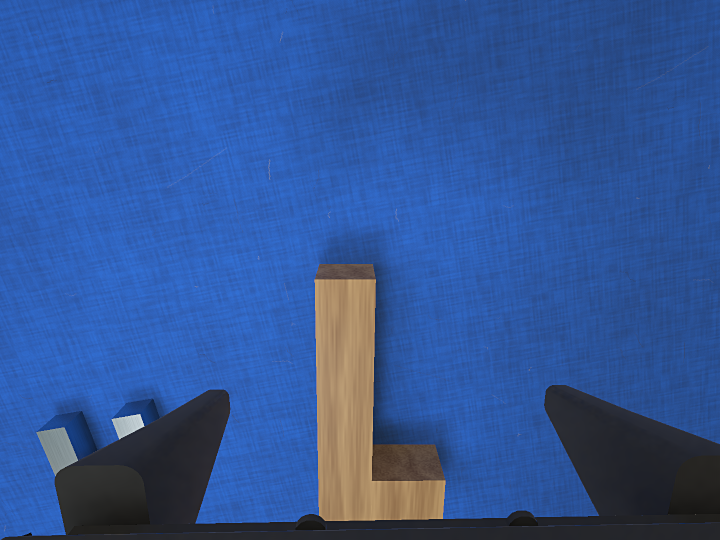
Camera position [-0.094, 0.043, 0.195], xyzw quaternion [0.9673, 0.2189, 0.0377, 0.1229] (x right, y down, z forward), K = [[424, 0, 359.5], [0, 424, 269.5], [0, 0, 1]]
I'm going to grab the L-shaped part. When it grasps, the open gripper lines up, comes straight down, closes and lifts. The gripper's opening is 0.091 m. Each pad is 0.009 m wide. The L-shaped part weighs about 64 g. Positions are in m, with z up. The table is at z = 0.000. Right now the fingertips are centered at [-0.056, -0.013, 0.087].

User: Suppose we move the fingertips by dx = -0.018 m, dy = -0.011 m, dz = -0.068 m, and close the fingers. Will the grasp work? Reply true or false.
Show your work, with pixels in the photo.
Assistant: Open fingertips: [226, 321] and [431, 319]
Their height above the table: 0.019 m
Way in: clear.
The fingers overlap it by 0.008 m from their tips.
Width at the pads: 0.025 m
Once gripped, the pads press on it head-on.
Weight: about 64 g
Center of mass: [359, 416], 0.053 m horizontally from the middle of where it's gripped
The pads can hold that.
Answer: true
